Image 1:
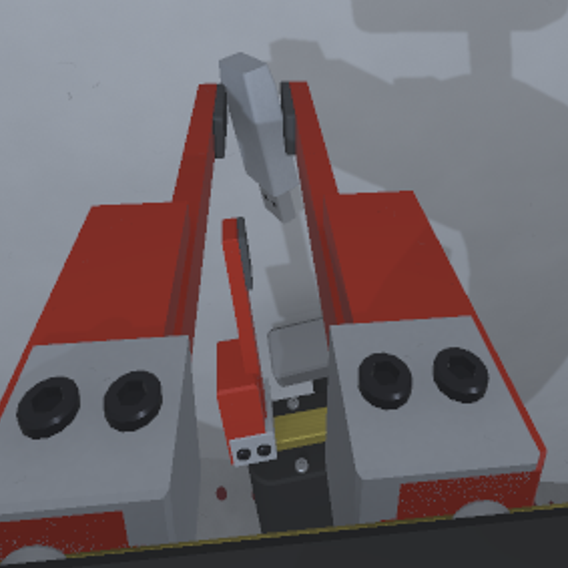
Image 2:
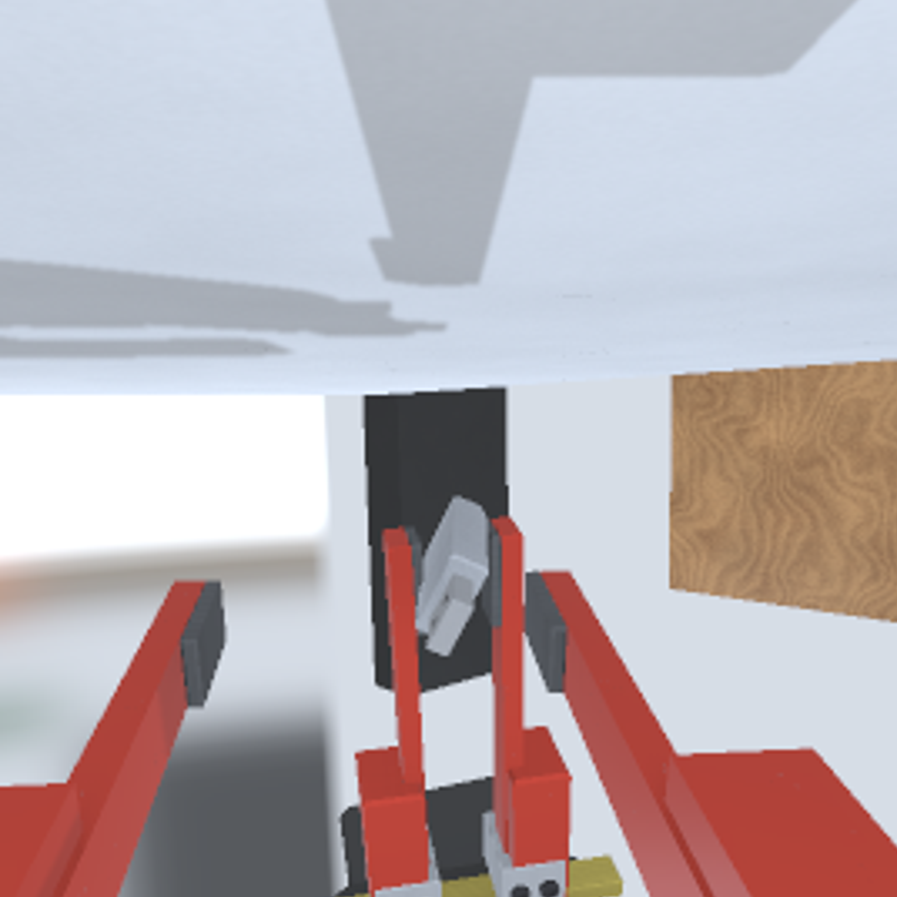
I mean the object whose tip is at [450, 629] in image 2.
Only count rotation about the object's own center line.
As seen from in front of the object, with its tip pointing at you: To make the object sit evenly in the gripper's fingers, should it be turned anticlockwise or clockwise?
Anticlockwise

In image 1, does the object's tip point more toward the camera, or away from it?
Away
